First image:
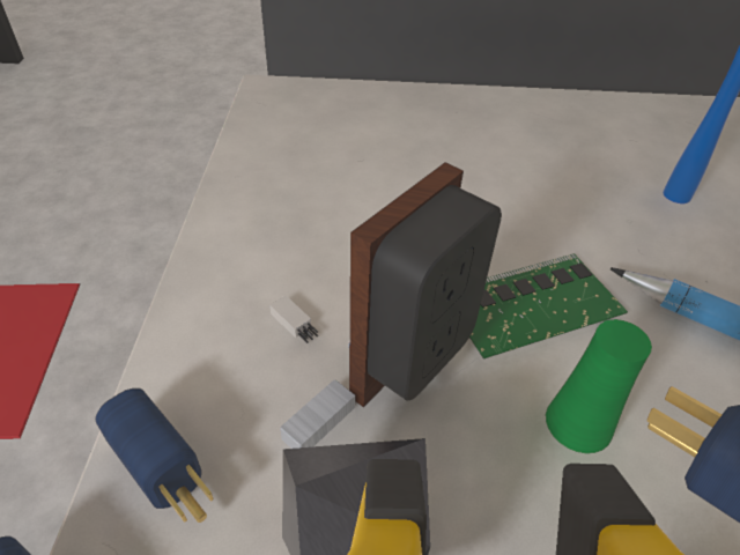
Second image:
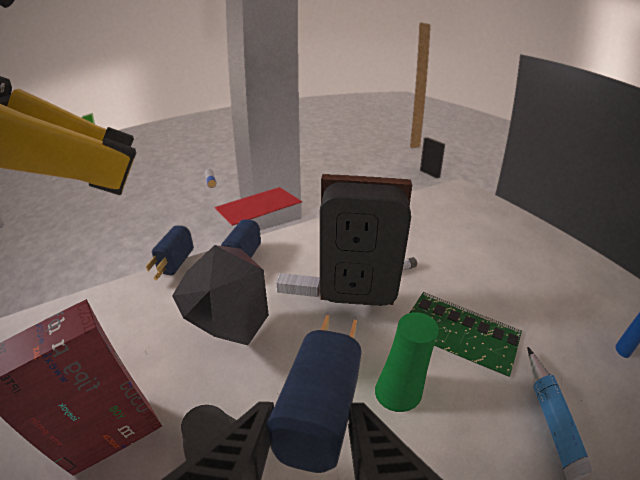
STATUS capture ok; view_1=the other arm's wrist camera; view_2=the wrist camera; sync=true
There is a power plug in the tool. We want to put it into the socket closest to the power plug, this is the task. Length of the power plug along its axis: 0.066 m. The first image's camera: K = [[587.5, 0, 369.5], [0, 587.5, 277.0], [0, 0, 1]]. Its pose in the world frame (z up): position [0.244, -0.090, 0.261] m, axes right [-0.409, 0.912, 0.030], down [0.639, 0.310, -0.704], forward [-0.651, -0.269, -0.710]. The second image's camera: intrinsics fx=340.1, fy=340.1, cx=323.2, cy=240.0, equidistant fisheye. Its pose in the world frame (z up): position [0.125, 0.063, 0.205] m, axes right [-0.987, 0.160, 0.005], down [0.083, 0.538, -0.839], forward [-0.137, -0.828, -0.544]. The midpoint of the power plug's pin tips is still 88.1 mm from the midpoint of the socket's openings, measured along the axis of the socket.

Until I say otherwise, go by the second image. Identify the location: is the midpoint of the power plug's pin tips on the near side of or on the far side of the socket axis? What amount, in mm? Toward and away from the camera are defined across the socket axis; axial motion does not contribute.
0.4 mm to the near side

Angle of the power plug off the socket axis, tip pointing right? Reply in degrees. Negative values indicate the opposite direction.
7

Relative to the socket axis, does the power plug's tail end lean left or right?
Left

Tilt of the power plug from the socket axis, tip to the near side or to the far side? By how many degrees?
7° to the far side

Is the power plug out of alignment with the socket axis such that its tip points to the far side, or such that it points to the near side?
Far side
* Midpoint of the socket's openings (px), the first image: [452, 285]
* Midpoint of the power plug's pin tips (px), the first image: [654, 412]
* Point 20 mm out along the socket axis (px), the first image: [493, 309]
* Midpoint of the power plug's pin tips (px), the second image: [340, 330]
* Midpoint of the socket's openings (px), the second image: [356, 233]
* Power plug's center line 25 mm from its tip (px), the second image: [328, 369]
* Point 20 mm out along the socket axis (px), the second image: [355, 249]
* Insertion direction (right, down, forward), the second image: [0.11, -0.54, 0.83]
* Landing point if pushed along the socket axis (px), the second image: [350, 232]
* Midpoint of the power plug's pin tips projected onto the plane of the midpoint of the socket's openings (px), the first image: [446, 290]

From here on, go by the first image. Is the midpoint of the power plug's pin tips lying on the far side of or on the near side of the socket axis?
Near side

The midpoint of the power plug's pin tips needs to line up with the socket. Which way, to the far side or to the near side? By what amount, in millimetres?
3.3 mm to the far side
